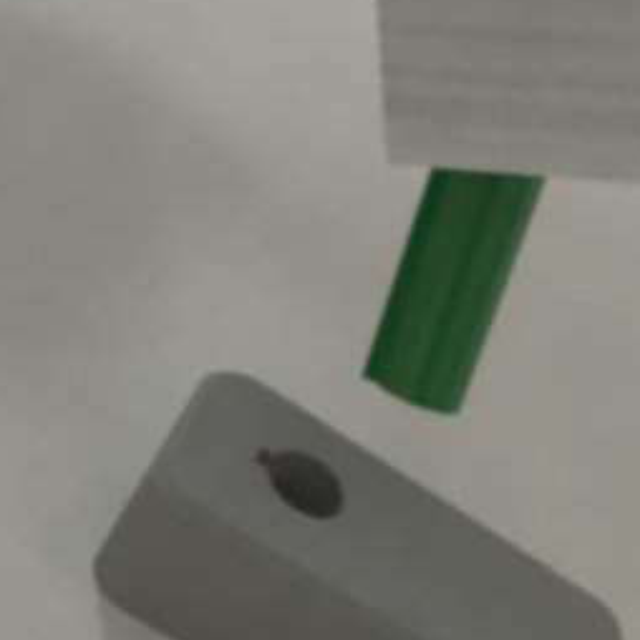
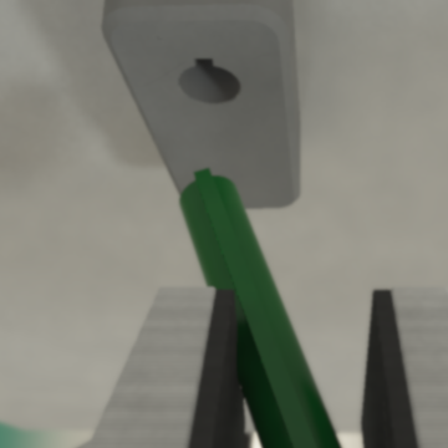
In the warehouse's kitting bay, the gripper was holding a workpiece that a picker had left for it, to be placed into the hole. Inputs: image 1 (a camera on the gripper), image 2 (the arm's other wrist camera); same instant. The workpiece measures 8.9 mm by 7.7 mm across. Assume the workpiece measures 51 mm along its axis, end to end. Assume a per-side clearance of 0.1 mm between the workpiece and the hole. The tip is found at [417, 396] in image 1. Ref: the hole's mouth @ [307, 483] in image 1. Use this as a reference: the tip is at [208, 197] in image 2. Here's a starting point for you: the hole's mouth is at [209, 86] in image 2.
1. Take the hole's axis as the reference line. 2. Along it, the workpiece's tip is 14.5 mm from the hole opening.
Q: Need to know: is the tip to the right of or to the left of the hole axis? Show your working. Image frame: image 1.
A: Tip at [417, 396], hole at [307, 483]
Gap along the axis ≈ 14.5 mm
Pushed straight in, it lands at [336, 502]
Its miss has a component of 34.0 px to the right
Scale that way ≈ 11.01 px/mm
Offset = 34.0 / 11.01 = 3.1 mm
Answer: Right
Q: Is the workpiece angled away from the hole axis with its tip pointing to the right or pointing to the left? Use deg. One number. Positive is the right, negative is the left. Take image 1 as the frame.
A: 17
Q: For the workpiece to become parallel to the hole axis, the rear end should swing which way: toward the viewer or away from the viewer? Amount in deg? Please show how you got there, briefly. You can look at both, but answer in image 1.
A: If it were straight, the workpiece would be seen about 58° from end-on
It's seen about 77° from end-on
Its rear end leans 77 - 58 = 19° away from the viewer, so its tip points toward the viewer
Answer: Toward, 19°
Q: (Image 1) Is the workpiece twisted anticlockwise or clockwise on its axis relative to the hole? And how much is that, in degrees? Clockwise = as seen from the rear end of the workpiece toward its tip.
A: Clockwise, 2°
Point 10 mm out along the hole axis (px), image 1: [361, 410]
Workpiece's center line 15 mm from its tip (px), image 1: [479, 222]
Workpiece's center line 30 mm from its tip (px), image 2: [283, 400]
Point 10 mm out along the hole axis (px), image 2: [206, 154]
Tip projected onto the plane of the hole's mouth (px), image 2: [213, 100]
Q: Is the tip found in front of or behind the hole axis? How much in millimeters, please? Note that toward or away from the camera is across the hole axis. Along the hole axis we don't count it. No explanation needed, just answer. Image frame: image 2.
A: Behind, 3.1 mm
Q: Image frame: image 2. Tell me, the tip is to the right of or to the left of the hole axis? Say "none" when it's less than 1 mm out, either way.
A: none
